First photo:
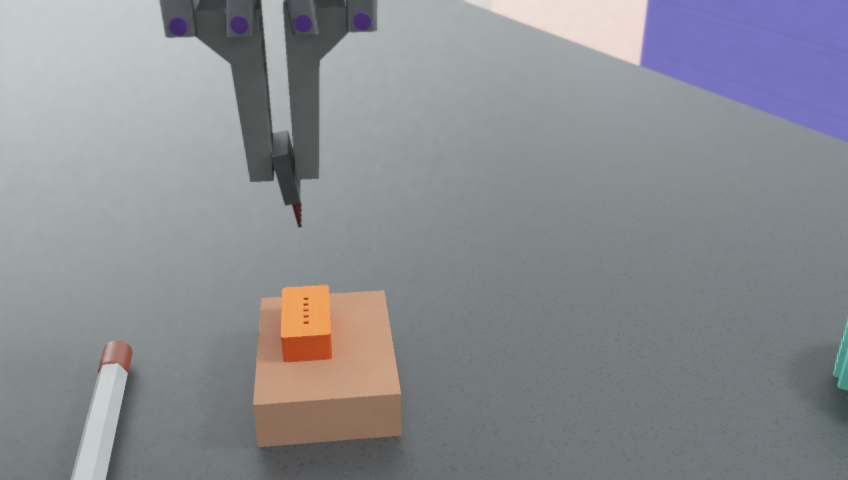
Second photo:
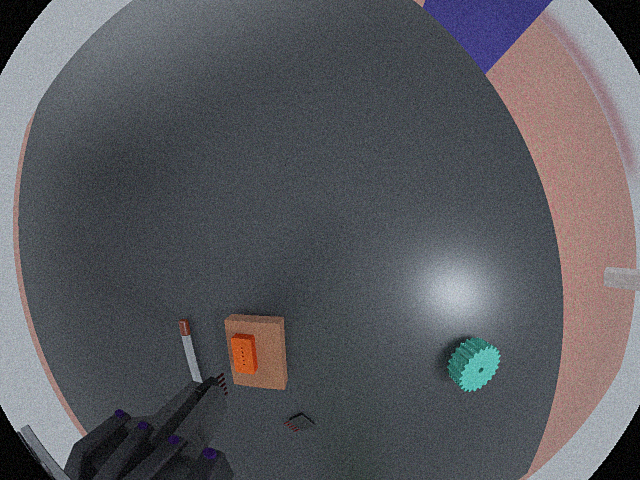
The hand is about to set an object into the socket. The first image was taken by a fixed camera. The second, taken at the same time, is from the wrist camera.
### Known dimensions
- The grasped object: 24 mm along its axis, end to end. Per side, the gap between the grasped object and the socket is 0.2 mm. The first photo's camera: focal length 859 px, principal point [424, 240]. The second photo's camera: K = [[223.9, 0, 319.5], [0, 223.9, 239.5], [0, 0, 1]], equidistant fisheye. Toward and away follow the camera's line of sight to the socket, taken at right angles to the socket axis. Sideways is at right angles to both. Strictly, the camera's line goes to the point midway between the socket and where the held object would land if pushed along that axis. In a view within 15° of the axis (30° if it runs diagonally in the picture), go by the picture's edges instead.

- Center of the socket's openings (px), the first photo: [305, 310]
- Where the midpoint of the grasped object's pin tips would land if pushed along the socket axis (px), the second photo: [243, 358]
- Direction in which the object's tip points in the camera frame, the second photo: [0.20, 0.02, 0.98]
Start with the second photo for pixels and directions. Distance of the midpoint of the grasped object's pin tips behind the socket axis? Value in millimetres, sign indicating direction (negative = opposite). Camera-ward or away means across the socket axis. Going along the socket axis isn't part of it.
0.6
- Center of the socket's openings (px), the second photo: [242, 356]
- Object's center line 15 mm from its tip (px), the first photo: [287, 170]
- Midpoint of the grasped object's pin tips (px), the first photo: [300, 216]
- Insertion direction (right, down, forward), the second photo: [0.02, 0.01, 1.00]
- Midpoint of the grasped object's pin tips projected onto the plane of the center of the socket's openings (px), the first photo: [307, 311]
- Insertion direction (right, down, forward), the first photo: [0.00, 0.88, 0.47]
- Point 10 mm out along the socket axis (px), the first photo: [303, 282]
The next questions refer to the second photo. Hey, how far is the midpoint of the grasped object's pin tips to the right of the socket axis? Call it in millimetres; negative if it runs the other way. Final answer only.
1.0
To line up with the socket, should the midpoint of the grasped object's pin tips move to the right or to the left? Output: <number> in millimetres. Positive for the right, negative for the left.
-1.0
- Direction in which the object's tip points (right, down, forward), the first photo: [0.18, 0.86, 0.47]
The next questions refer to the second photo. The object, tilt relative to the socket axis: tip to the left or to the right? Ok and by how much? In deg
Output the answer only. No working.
Right, 8 deg
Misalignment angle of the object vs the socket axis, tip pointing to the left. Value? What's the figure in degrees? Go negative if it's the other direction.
-8
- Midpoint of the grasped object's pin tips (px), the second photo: [225, 383]
